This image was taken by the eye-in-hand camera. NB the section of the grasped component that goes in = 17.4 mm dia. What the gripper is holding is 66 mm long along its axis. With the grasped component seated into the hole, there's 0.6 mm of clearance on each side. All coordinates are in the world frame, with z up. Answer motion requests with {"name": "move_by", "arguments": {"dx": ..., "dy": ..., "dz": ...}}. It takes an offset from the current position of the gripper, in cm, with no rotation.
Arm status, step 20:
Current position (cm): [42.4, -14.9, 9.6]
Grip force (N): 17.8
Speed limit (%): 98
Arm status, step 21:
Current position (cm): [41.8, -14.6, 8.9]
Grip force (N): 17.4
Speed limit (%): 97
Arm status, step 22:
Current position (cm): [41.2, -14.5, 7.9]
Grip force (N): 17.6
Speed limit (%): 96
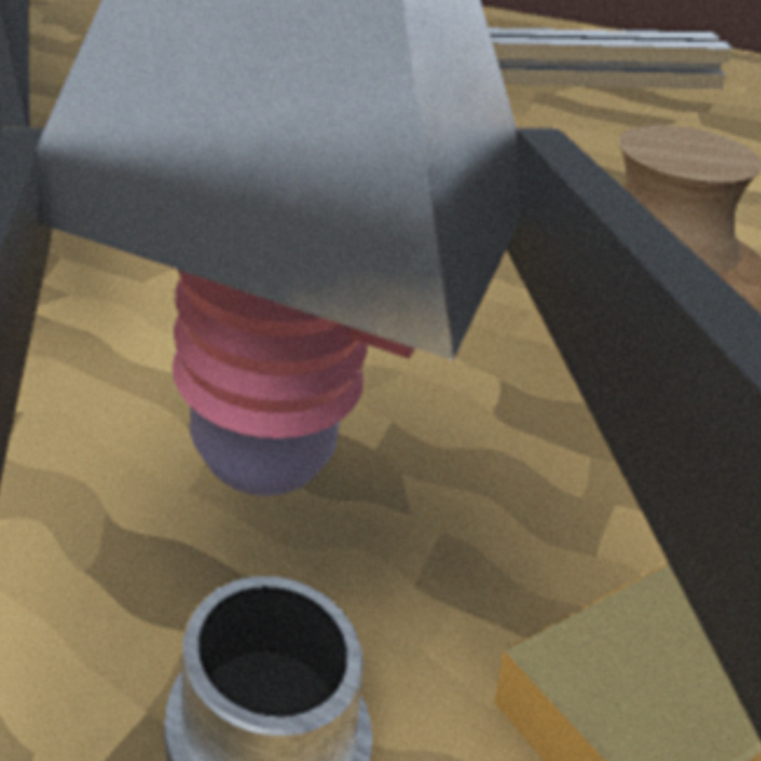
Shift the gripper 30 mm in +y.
{"name": "move_by", "arguments": {"dx": 0.0, "dy": 3.0, "dz": 0.0}}
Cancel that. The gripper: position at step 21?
[41.8, -14.6, 8.9]
